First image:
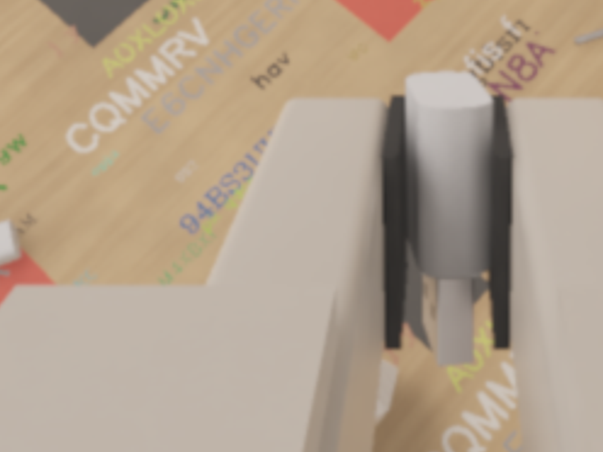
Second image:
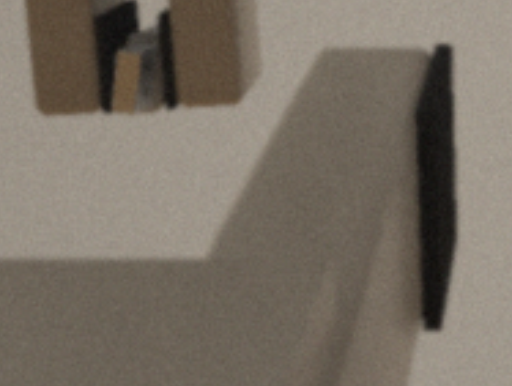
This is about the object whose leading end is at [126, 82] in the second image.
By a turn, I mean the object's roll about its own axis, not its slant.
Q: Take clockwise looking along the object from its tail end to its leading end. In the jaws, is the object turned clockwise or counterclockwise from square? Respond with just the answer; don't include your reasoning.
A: counterclockwise

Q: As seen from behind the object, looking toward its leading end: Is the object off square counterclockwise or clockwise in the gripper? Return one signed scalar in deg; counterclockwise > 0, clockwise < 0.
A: 10

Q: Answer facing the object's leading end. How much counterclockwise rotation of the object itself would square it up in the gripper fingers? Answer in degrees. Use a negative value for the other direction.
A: 10

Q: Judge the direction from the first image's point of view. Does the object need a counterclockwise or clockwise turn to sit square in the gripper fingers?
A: clockwise
